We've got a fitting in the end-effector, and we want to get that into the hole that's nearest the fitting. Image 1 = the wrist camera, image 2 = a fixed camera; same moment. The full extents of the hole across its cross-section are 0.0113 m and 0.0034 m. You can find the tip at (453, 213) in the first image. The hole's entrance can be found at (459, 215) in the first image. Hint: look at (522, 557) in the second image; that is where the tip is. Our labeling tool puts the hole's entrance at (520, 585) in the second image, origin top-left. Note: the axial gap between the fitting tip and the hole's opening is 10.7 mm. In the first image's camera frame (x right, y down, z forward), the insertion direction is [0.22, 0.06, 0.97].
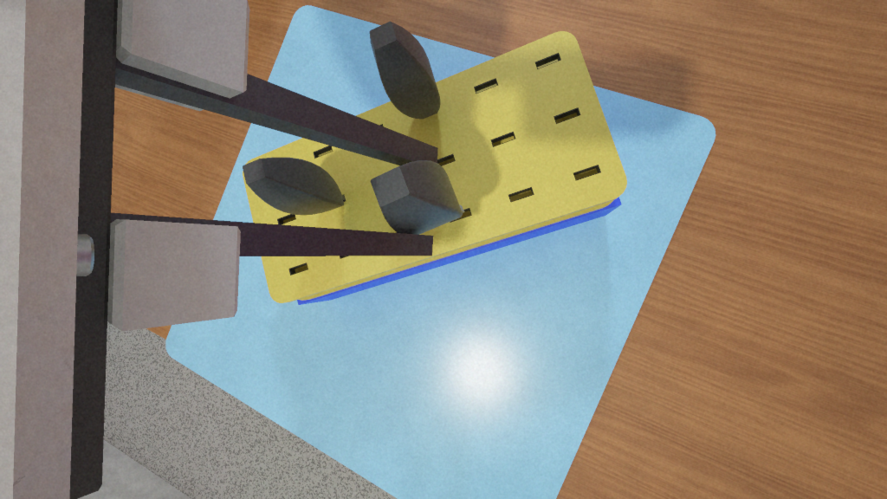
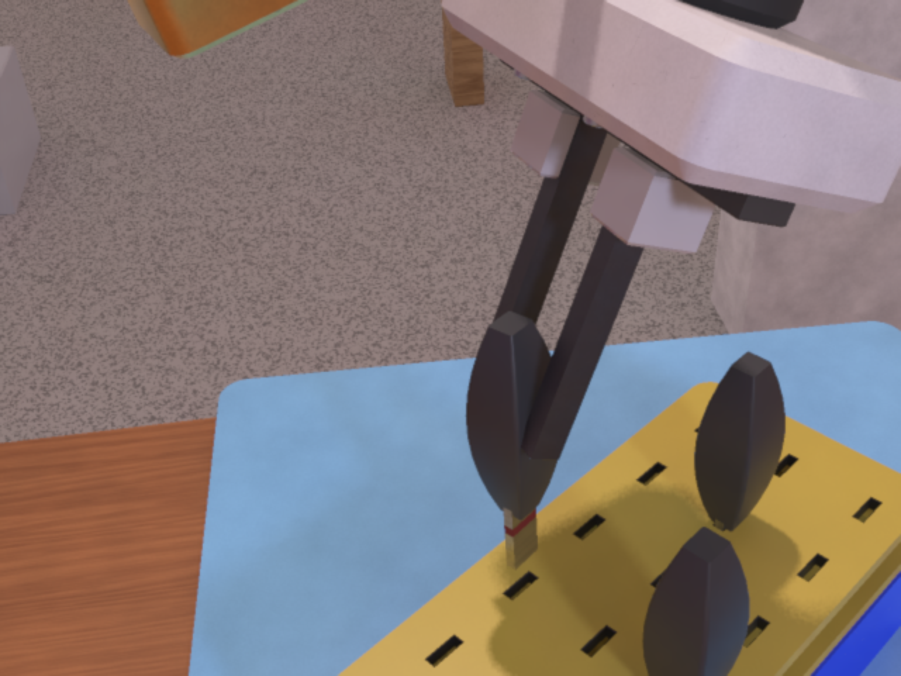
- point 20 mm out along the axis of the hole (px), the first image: (451, 208)
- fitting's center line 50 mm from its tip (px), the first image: (424, 201)
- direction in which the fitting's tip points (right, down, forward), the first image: [0.23, -0.01, 0.97]
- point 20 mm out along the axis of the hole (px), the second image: (520, 539)
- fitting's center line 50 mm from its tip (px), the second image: (515, 424)
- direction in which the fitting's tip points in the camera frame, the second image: [0.07, 0.83, 0.56]
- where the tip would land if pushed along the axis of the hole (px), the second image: (522, 582)
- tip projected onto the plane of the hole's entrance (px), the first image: (457, 216)
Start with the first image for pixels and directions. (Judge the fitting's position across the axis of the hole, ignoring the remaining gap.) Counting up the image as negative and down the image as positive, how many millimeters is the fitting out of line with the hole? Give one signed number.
+1 mm
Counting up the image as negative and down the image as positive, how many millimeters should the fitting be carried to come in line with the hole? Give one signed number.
-1 mm
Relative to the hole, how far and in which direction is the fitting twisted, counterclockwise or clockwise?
It's twisted 4° counterclockwise.
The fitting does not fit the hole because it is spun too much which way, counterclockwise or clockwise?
counterclockwise
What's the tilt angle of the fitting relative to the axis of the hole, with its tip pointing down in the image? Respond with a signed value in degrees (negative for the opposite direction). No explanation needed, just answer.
-4
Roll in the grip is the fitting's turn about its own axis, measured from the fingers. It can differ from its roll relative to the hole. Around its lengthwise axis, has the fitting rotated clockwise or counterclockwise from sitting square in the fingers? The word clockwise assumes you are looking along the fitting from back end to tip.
counterclockwise
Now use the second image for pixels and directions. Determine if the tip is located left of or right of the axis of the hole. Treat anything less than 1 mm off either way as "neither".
neither
